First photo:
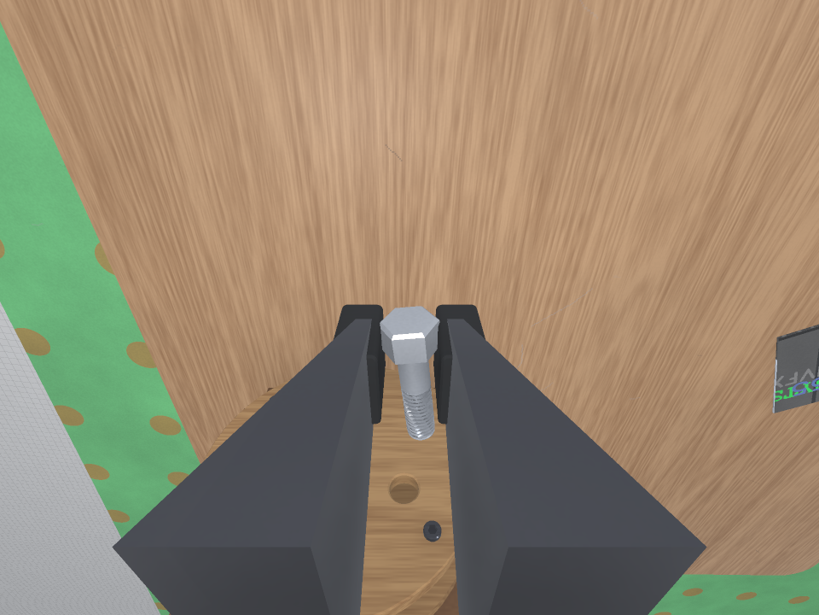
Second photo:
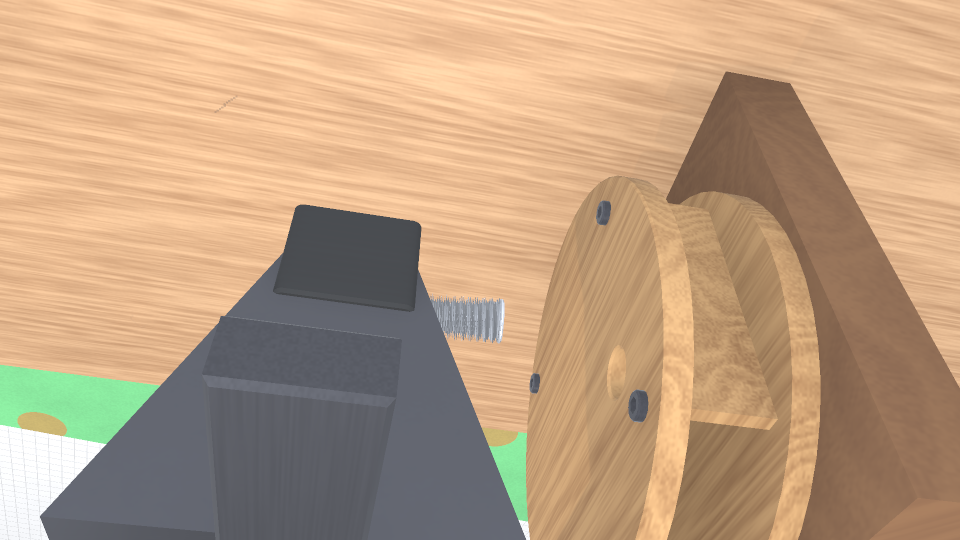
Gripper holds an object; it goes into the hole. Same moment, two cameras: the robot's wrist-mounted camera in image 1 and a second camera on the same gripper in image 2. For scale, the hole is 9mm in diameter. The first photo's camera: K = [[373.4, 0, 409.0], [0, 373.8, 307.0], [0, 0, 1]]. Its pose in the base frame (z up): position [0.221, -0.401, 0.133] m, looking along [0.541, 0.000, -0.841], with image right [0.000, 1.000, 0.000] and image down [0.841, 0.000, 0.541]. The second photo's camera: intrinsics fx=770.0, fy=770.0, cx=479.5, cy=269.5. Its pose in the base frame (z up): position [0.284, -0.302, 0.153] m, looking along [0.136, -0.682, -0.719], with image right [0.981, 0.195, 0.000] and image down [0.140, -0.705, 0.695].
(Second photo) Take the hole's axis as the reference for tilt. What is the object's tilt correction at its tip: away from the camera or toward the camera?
The tip needs 5° away from the camera.
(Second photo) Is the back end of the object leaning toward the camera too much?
No
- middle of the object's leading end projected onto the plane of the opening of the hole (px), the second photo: (622, 337)
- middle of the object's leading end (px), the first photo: (421, 429)
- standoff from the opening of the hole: 21.7 mm
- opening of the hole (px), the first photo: (404, 487)
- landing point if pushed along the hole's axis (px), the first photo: (419, 475)
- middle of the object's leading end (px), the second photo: (501, 321)
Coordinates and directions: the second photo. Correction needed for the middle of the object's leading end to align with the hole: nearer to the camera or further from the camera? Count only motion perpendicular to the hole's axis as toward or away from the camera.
further
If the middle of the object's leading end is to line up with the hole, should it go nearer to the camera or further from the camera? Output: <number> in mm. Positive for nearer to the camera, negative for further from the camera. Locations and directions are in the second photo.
-1.0
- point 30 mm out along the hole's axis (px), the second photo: (449, 351)
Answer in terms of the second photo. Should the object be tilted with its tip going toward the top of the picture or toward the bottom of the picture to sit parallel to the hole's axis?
down
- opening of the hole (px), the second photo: (616, 372)
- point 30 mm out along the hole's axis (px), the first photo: (403, 421)
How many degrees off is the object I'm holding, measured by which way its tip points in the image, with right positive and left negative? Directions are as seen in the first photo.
6°
